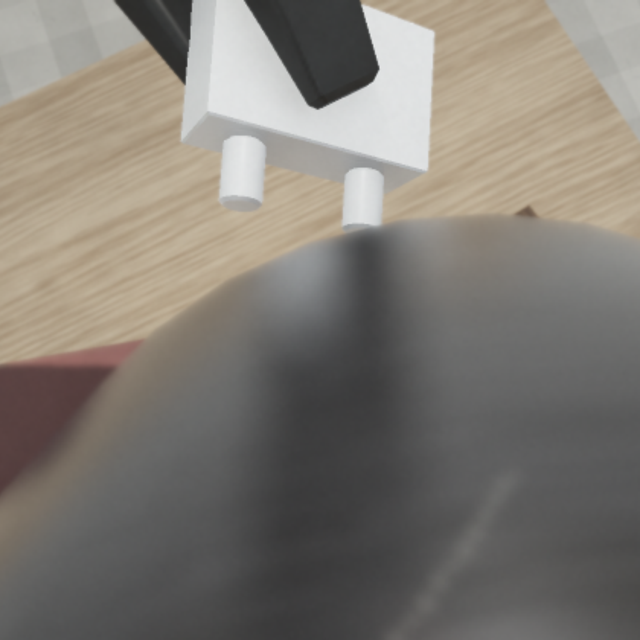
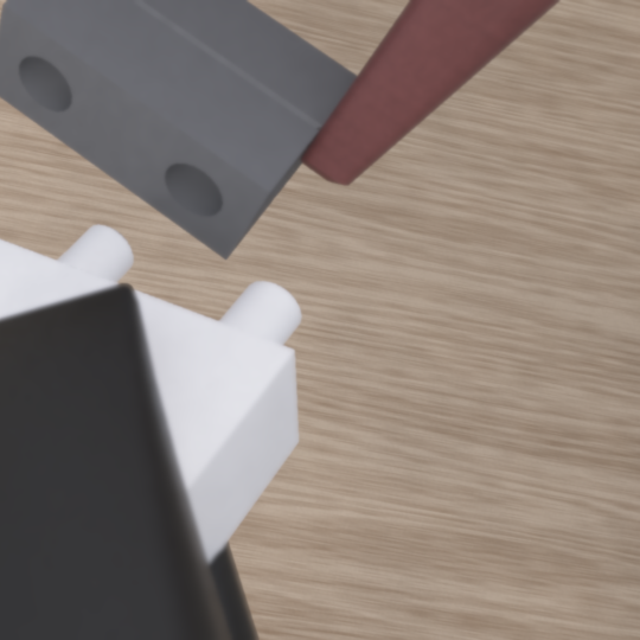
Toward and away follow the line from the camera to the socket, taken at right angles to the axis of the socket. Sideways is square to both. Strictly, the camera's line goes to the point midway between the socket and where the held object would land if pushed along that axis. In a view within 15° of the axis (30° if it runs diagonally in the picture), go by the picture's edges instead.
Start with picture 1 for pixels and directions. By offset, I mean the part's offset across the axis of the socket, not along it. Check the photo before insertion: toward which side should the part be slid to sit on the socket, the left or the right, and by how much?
The right, 17.5 mm
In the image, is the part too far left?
Yes
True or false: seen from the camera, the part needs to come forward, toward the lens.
True
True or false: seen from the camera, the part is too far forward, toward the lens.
False
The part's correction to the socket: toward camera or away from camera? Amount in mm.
Toward camera, 1.0 mm.
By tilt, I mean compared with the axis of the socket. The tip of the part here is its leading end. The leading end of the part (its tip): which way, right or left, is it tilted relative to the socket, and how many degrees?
Left, 2°
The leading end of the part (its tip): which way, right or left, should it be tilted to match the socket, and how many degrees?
Right, 2°
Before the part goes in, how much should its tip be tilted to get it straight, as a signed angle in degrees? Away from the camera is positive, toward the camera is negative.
-3°
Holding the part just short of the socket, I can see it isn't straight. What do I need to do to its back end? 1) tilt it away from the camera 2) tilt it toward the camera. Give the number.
1
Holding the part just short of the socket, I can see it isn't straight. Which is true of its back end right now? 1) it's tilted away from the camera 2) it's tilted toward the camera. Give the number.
2
